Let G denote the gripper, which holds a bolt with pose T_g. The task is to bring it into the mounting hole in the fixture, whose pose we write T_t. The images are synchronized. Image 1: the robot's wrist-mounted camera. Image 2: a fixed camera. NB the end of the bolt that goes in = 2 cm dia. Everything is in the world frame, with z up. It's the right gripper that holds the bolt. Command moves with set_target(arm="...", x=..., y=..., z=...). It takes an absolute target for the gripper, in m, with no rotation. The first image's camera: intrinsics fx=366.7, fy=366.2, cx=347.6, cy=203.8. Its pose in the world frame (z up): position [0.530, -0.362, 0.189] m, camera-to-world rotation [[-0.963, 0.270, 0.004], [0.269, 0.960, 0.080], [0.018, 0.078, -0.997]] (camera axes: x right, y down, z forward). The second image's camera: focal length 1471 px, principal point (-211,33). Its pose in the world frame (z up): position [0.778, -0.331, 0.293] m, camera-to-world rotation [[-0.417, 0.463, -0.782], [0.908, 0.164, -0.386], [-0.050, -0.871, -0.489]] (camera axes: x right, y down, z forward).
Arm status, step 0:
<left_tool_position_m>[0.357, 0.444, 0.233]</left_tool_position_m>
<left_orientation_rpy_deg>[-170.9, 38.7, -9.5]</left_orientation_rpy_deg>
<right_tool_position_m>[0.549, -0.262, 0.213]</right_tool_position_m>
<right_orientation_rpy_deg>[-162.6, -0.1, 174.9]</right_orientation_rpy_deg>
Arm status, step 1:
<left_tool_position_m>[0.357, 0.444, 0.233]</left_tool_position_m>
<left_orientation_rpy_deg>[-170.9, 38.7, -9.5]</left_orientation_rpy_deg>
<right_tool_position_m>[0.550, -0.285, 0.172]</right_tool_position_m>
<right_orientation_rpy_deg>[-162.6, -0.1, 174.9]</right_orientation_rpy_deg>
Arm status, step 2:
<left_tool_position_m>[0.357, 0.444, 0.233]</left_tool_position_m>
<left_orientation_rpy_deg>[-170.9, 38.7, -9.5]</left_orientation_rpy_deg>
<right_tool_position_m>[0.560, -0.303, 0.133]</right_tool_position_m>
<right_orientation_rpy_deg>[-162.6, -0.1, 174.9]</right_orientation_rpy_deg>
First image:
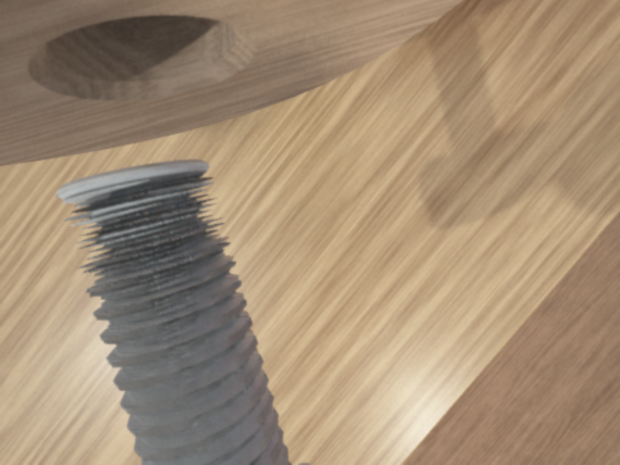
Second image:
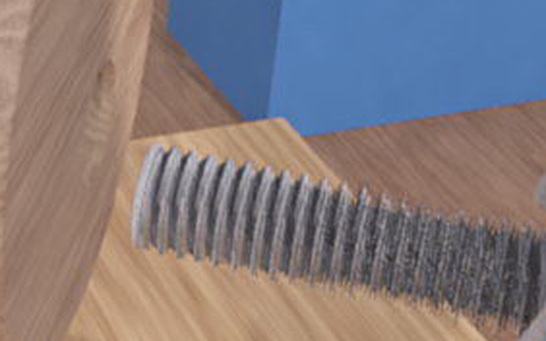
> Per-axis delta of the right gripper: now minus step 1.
[0.010, -0.018, -0.039]
